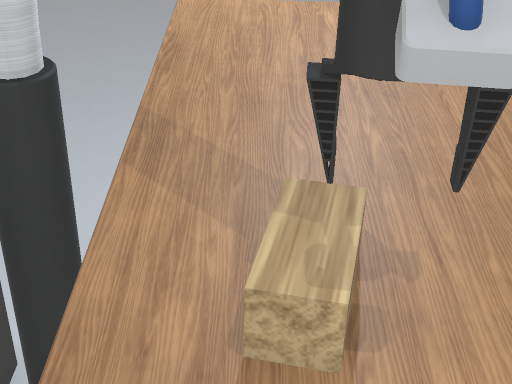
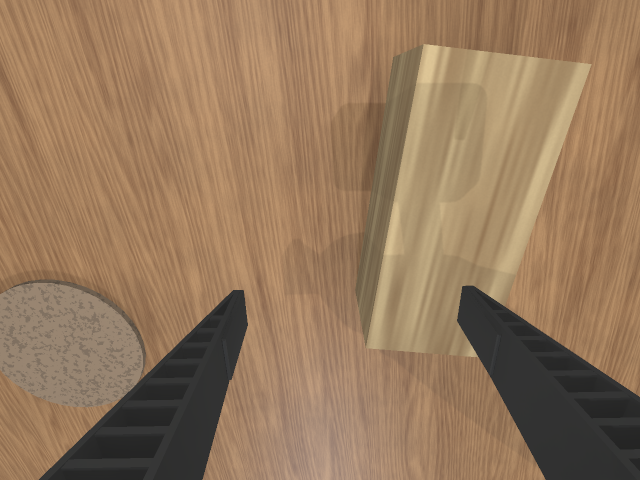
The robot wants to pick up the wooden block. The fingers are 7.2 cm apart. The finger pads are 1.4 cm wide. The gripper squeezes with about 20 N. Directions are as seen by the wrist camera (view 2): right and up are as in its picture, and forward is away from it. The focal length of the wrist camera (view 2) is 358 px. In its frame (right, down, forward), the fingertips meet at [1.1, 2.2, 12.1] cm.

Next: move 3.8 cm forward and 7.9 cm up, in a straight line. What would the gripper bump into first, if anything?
The wooden block
